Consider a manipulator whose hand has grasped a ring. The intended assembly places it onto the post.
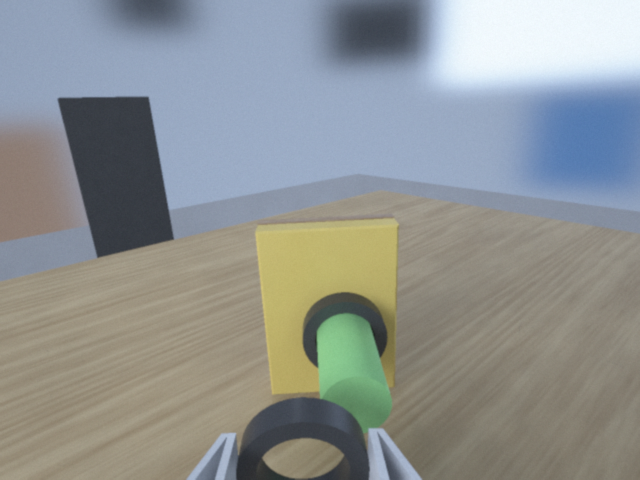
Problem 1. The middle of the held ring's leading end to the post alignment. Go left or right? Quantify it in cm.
1.46 cm right

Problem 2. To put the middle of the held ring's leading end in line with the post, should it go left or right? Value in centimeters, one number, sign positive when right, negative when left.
+1.46

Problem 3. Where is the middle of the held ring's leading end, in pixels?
(303, 446)

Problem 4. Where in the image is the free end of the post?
(356, 406)

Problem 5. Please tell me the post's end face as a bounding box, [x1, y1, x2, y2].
[320, 376, 391, 434]

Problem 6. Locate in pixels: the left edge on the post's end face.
(320, 409)

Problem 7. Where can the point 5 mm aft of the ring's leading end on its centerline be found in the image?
(303, 464)

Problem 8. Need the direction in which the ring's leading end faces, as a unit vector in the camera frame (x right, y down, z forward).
[-0.05, -0.32, 0.95]

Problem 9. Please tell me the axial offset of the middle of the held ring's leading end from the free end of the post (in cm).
1.18

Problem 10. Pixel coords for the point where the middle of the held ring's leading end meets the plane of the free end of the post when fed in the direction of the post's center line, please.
(303, 410)

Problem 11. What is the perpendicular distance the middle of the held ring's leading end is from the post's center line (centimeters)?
1.46
